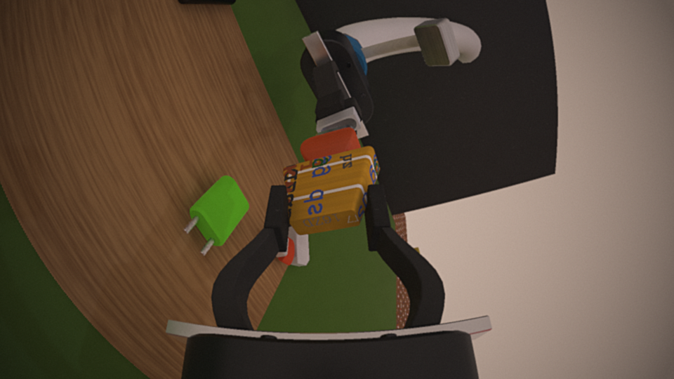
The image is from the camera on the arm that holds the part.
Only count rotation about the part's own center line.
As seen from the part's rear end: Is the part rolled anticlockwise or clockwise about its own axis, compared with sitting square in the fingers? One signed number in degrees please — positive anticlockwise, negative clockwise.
20
